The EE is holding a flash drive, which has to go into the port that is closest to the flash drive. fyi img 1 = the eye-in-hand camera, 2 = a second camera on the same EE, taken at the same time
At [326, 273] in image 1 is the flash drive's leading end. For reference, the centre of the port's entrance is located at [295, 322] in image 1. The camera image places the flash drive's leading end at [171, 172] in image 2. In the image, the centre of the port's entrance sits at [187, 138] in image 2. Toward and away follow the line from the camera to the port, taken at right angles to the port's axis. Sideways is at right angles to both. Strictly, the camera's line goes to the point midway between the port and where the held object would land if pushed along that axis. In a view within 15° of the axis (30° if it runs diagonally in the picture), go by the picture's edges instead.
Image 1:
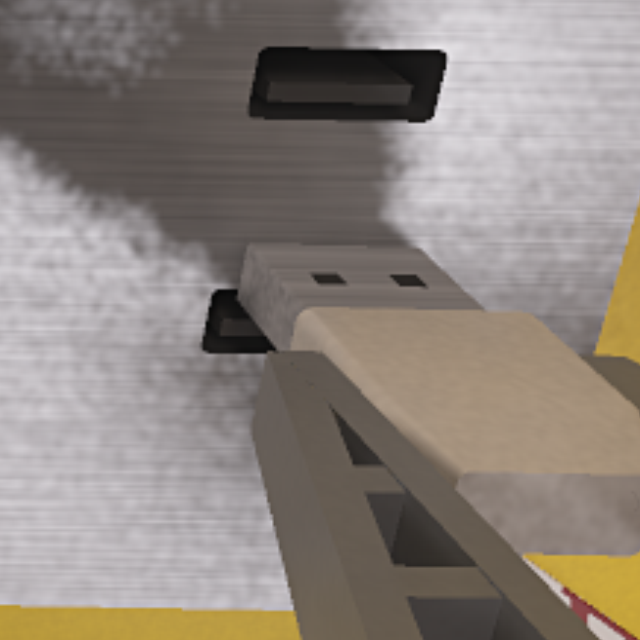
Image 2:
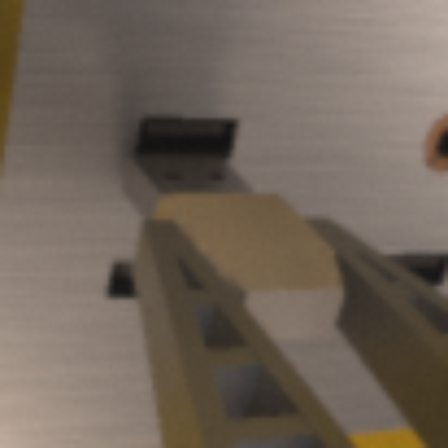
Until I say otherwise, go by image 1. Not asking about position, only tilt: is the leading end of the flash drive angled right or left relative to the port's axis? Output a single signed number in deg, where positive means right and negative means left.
1
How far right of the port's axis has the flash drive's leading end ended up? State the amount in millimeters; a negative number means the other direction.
3.8
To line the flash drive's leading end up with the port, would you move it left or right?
left
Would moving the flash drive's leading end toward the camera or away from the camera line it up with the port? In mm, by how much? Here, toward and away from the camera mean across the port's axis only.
1.8 mm away
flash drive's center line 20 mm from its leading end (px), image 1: [462, 418]
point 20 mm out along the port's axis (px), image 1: [427, 473]
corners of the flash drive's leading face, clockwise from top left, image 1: [246, 242], [420, 245], [406, 303], [234, 300]
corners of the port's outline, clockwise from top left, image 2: [141, 116], [240, 118], [231, 160], [133, 159]
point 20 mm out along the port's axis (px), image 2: [263, 222]
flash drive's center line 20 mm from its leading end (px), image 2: [245, 260]
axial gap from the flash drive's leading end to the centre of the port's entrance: 0.2 mm
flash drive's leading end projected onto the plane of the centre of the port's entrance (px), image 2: [170, 171]
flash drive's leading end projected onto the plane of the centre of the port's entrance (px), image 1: [325, 271]
